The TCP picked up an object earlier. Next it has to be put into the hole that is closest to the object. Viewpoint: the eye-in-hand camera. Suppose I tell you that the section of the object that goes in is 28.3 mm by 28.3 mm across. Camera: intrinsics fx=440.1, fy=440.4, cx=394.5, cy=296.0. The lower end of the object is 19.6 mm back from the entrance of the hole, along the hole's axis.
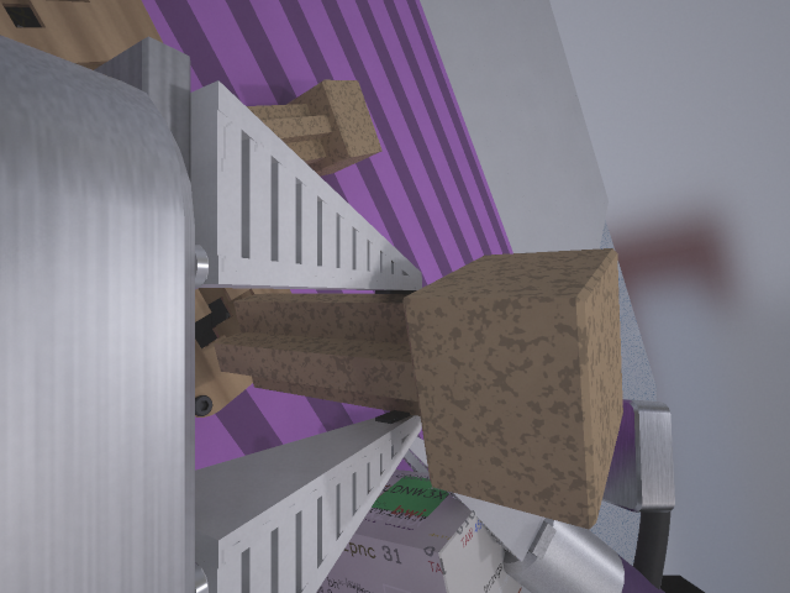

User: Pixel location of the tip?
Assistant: (254, 340)
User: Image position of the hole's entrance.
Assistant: (228, 317)
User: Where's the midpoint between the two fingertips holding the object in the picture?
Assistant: (414, 350)
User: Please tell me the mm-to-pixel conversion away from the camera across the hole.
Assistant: 2.6
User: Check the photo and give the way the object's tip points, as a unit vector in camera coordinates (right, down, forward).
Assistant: [-0.83, 0.00, 0.55]
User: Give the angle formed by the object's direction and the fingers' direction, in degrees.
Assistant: 90.0
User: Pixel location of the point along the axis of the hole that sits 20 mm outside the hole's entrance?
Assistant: (262, 309)
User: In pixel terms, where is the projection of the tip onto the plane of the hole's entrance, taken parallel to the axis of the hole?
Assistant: (220, 345)
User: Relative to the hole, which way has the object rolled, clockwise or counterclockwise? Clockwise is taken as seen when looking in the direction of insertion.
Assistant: Clockwise
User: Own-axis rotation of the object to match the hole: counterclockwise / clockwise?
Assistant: Counterclockwise
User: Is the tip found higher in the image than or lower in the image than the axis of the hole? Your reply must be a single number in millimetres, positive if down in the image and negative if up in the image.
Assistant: 9.2
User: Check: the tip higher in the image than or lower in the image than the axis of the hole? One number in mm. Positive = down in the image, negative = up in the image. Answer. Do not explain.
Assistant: 9.2
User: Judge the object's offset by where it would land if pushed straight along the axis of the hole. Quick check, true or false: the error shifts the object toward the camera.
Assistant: True
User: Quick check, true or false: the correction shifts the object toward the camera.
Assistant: False
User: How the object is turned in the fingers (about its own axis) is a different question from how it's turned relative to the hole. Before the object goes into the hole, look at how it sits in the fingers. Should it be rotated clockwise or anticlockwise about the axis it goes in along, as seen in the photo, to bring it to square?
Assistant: It should be rotated clockwise.
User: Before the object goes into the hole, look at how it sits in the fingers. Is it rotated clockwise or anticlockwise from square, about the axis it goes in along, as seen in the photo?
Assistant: It's rotated anticlockwise from square.
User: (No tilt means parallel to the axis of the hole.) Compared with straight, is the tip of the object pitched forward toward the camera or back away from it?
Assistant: The tip is pitched forward toward the camera.
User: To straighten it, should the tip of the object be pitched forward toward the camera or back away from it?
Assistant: The tip should be pitched back away from the camera.
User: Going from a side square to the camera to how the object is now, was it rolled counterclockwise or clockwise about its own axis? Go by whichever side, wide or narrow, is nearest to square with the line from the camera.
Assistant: Counterclockwise
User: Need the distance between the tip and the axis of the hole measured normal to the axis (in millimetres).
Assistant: 10.5
